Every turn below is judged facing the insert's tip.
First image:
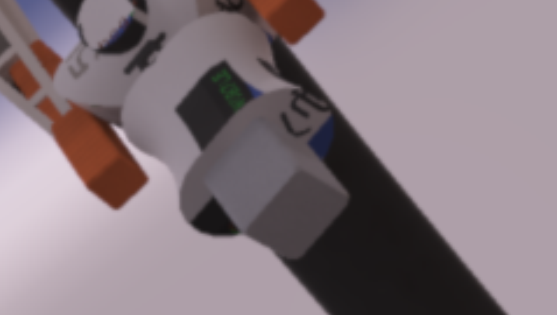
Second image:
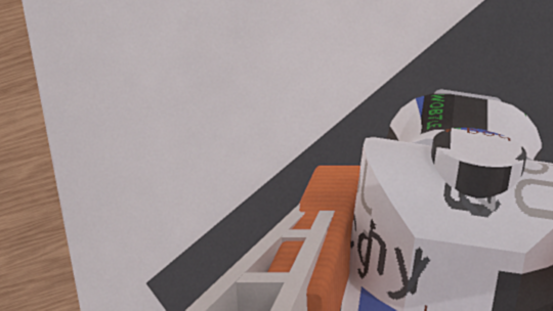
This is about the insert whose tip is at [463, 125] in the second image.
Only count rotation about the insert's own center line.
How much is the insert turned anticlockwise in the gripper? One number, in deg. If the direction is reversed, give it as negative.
9

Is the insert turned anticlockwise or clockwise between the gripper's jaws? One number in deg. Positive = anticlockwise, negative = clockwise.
9
